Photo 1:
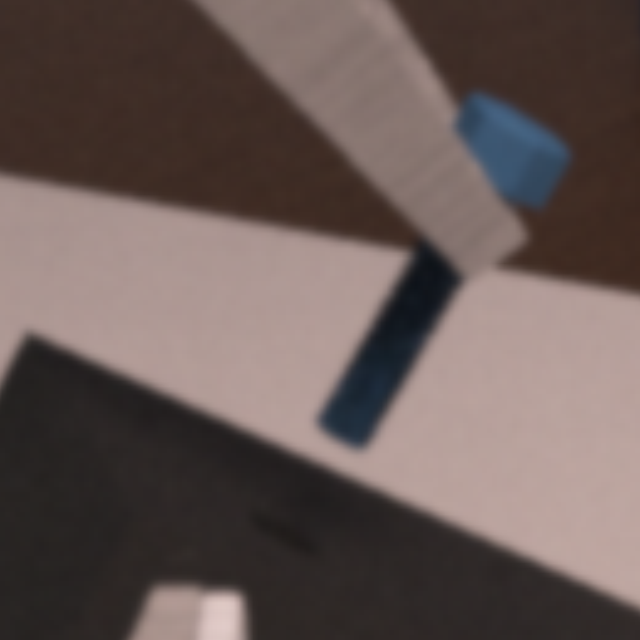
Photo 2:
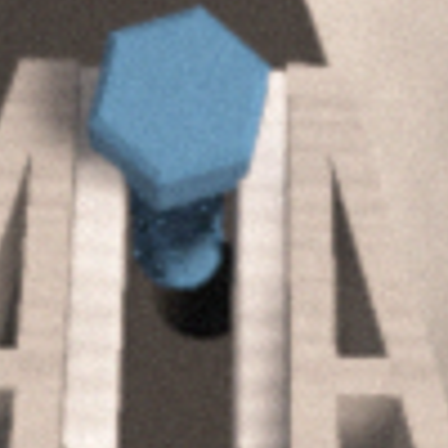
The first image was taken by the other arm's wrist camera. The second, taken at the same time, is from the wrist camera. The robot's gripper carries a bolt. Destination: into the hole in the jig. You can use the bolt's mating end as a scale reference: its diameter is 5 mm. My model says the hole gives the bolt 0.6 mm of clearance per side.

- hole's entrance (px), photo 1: [283, 533]
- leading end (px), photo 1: [340, 434]
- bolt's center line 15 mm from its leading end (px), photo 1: [435, 271]
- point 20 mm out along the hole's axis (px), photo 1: [406, 313]
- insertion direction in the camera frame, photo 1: [-0.50, 0.84, 0.23]
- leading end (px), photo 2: [176, 246]
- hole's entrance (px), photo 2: [205, 288]
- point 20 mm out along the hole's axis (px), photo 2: [174, 197]
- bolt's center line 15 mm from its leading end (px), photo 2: [177, 171]
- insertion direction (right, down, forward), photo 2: [0.07, 0.27, 0.96]
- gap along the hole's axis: 9.0 mm
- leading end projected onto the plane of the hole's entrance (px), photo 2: [190, 285]
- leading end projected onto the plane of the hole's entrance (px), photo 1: [286, 532]
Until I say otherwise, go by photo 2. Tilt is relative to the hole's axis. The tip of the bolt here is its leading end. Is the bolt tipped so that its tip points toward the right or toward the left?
Its tip points toward the left.
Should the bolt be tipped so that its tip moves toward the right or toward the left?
Its tip should move toward the right.
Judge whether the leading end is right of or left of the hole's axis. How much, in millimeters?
0.9 mm left
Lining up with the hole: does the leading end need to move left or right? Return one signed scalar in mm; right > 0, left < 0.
0.9
